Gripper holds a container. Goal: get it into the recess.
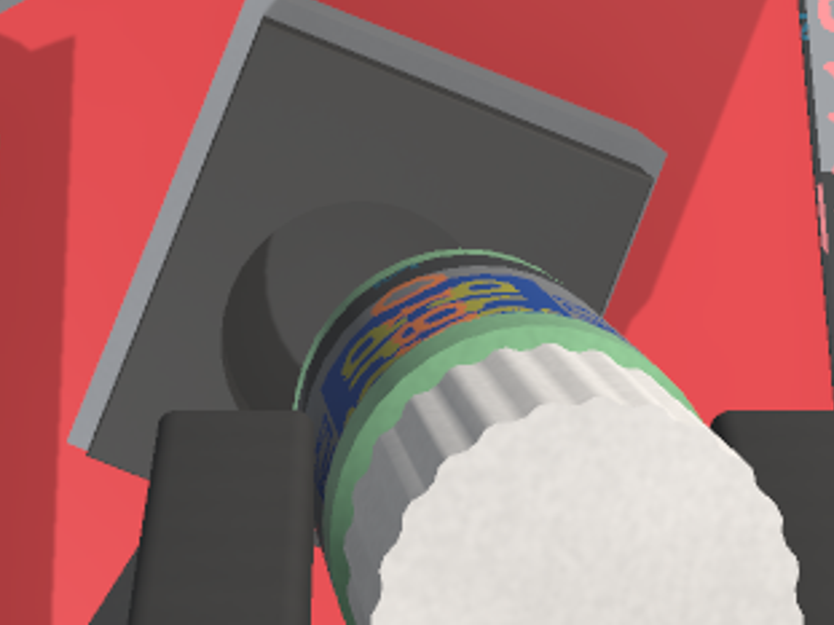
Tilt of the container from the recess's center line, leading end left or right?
Left
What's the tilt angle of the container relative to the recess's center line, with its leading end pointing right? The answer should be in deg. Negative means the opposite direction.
-6.0
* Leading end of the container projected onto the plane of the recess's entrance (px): x=418, y=276
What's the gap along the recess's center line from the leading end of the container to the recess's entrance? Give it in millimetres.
Hard to tell when looking along the axis: roughly 34 to 54 mm. A side view would help.
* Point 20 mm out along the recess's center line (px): x=365, y=397
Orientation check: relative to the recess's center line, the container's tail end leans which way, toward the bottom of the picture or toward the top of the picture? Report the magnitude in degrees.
0.8 degrees up
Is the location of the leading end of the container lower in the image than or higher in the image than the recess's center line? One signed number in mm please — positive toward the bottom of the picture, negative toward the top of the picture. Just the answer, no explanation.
-6.6
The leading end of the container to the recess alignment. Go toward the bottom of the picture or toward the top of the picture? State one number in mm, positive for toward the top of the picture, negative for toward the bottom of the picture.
-6.6
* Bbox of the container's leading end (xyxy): [315, 269, 589, 551]
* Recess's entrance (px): x=359, y=340
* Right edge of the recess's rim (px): x=496, y=338
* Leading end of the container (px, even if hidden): x=454, y=410
